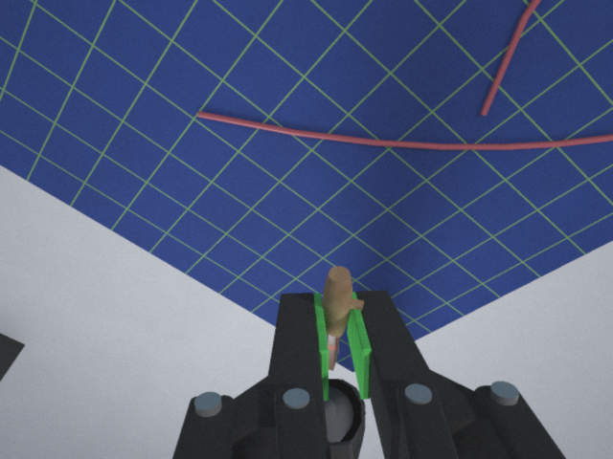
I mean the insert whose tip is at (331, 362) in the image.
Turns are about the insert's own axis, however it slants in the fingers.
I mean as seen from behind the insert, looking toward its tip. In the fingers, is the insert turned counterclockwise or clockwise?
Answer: clockwise
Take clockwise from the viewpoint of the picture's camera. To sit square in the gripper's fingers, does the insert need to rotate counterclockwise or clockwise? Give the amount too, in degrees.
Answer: 19.4° counterclockwise
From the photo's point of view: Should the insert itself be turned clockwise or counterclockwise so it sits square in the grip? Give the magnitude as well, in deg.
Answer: 19.4° counterclockwise
